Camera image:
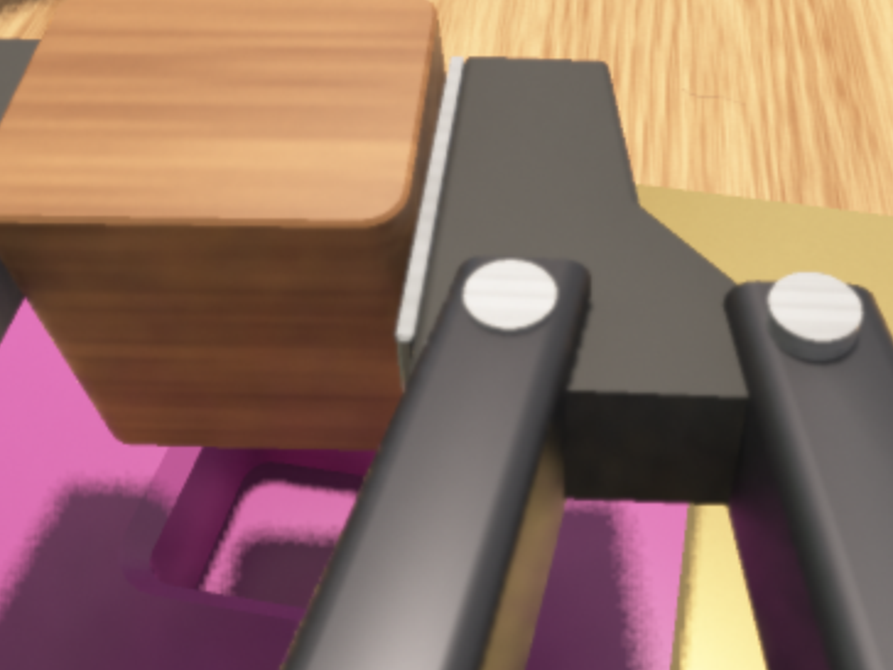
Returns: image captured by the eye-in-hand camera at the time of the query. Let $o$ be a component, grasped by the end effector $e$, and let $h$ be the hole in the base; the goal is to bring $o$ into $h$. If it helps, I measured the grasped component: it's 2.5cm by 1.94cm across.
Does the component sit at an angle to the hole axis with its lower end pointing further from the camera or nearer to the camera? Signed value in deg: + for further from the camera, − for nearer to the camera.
6

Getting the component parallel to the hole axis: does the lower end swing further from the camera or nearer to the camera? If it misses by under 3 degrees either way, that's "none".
nearer

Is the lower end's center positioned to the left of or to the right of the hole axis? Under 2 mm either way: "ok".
ok

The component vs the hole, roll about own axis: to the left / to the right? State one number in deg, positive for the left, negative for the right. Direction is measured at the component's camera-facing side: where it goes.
-8

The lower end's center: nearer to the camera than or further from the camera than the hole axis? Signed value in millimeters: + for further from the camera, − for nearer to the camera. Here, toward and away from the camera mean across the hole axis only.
0.9

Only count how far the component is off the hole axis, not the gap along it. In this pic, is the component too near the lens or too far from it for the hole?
Too far

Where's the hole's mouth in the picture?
(325, 485)

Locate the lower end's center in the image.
(300, 334)

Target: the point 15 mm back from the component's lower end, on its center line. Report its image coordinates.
(257, 211)

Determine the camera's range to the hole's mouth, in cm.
10.9 cm

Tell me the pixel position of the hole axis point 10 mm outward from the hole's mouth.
(309, 414)

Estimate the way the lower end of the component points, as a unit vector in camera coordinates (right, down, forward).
[0.02, 0.67, 0.74]

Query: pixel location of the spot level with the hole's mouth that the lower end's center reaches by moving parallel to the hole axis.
(329, 474)

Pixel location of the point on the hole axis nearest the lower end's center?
(294, 345)
